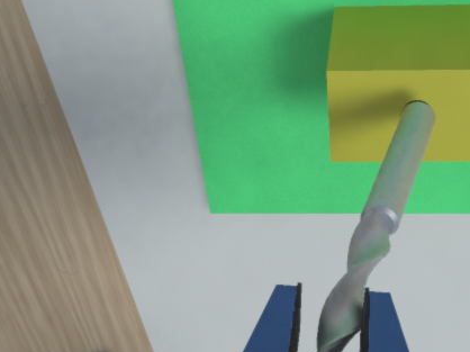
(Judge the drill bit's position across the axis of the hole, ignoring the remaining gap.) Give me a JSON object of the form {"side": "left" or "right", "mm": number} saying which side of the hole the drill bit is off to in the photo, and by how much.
{"side": "right", "mm": 0.8}
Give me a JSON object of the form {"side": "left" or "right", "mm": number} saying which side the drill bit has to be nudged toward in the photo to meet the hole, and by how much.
{"side": "left", "mm": 0.8}
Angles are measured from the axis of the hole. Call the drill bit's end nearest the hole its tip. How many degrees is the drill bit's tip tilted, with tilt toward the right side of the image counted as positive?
14°
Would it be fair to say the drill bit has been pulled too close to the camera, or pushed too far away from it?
pulled
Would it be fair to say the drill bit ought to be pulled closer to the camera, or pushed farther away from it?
pushed
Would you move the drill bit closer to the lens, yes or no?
No
